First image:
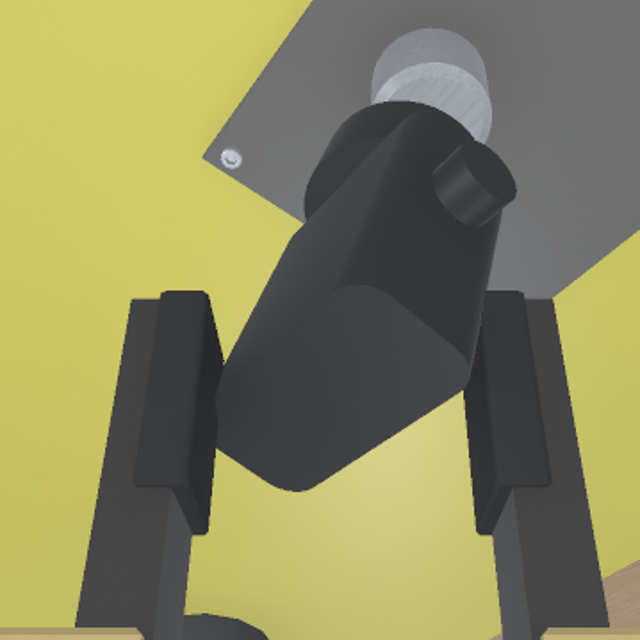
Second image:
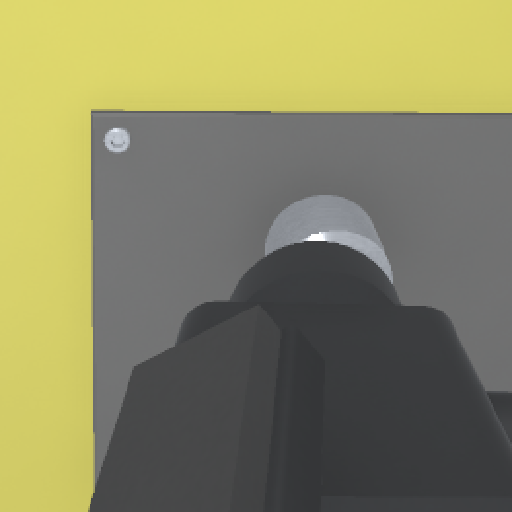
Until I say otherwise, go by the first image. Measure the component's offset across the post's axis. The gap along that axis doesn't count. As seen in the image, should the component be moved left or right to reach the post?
Right
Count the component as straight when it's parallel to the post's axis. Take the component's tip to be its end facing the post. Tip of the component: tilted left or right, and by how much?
Right by 11°
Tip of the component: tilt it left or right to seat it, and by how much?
Left by 11°
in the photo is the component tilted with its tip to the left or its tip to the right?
right
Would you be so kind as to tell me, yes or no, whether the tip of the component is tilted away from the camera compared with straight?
Yes
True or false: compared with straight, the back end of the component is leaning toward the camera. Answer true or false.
true
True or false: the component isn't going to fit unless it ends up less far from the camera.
True
